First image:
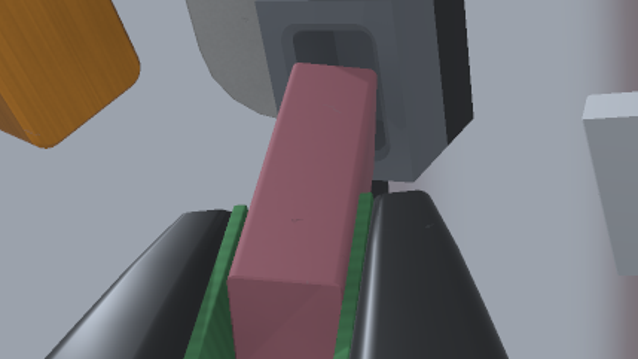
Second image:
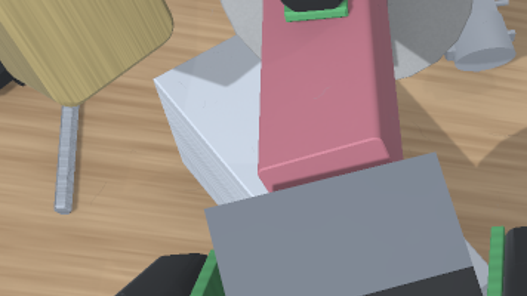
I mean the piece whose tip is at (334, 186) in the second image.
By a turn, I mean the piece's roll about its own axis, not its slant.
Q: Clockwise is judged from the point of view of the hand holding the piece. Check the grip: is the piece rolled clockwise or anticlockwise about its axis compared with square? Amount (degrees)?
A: Clockwise, 12°
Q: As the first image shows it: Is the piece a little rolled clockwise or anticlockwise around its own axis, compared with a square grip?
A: Clockwise
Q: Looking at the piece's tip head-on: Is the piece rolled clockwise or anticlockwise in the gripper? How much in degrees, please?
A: Anticlockwise, 12°
